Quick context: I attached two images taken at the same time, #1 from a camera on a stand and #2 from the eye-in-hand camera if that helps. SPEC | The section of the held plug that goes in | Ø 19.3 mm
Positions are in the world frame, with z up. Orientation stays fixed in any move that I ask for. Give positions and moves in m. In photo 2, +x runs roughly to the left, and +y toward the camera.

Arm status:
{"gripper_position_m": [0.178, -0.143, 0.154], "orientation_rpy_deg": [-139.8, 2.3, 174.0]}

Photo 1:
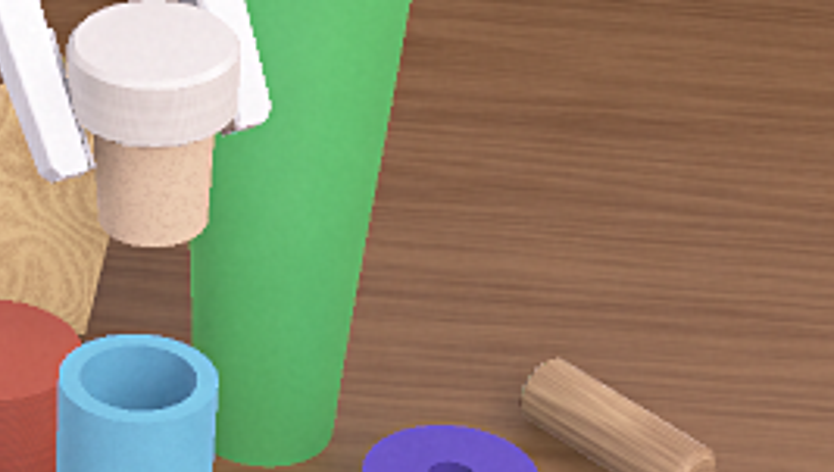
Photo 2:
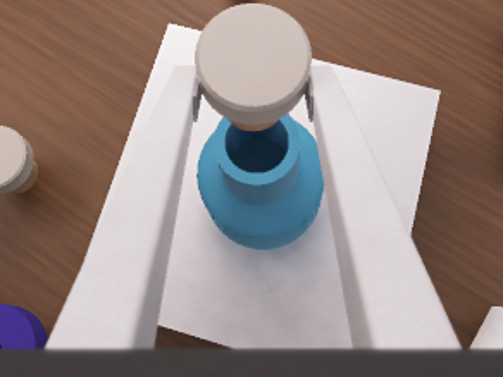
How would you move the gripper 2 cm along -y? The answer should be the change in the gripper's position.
[0.000, -0.020, 0.000]

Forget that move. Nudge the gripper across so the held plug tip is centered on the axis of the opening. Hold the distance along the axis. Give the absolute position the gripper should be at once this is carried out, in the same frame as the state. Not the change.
[0.179, -0.140, 0.154]
